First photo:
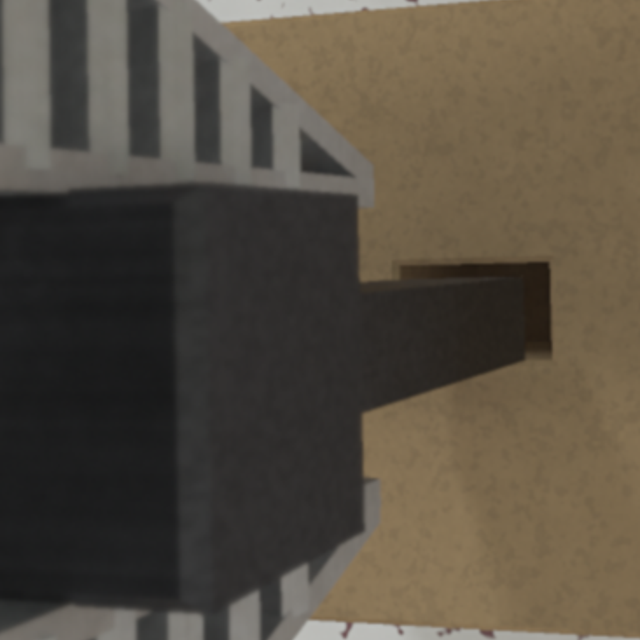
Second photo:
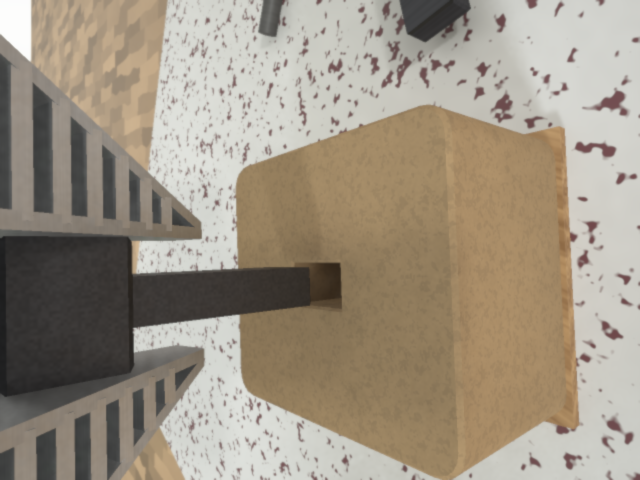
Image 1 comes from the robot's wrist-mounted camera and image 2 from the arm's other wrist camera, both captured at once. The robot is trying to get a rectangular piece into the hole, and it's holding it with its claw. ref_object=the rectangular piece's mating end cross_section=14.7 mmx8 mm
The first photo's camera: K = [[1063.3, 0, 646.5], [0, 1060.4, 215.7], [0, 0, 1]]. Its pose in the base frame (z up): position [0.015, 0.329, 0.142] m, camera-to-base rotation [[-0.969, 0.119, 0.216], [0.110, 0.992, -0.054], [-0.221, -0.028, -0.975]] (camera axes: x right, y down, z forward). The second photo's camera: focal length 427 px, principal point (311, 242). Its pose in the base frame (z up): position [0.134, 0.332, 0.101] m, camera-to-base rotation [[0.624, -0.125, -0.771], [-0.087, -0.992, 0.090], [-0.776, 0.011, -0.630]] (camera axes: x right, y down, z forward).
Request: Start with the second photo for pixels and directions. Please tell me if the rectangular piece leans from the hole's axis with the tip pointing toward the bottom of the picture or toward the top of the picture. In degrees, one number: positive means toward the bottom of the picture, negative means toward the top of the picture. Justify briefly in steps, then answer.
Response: Tip at (290, 284)
50 mm back along its center line: (20, 307)
If it were straight, that would be at (19, 309)
The difference has a component of 1.9 px toward the top of the picture
At about 6.79 px/mm, that's 1.9 / 6.79 = 0.3 mm
Its rear end leans asin(0.3 / 50) = 0° that way
=> 0
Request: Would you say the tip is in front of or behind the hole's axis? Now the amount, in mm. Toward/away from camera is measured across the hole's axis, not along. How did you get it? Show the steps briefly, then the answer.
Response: The second photo: tip at (290, 284), hole at (314, 284)
The first photo: tip at (455, 319), hole at (472, 312)
Let g be the gap along the axis, d the offset away from the second photo's camera, and s the offset downward in the second photo
s ≈ -0.4 mm
In the second photo it looks 5.3 mm out along the axis: 0.77 g + 0.63 d = 5.3
In the first photo it looks 1.7 mm out along the axis: 0.38 g - 0.92 d - 0.04 s = 1.7
Solving: g = 6.3 mm, d = 0.8 mm
=> Behind, 0.8 mm
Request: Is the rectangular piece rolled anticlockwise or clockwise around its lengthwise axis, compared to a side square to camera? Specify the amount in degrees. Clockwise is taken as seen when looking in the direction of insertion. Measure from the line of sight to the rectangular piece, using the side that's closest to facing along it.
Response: Clockwise, 5°
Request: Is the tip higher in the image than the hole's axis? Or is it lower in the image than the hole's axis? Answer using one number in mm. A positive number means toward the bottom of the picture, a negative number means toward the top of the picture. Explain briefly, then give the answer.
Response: Tip at (290, 284), hole at (314, 284)
Gap along the axis ≈ 6.2 mm
Pushed straight in, it lands at (312, 283)
Its miss has a component of 1.7 px toward the top of the picture
Scale that way ≈ 4.35 px/mm
Offset = 1.7 / 4.35 = 0.4 mm
=> -0.4
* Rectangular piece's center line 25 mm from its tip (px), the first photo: (319, 343)
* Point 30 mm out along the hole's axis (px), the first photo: (321, 335)
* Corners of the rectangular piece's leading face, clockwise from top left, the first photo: (391, 286), (519, 283), (521, 353), (393, 353)
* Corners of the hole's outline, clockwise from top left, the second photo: (292, 262), (338, 262), (340, 309), (293, 303)
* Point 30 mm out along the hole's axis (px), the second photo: (190, 296)
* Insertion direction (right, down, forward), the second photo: [0.78, -0.01, 0.63]
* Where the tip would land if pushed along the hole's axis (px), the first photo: (479, 315)
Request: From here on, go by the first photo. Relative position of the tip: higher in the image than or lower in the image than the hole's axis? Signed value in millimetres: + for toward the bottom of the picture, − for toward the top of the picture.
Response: 0.4
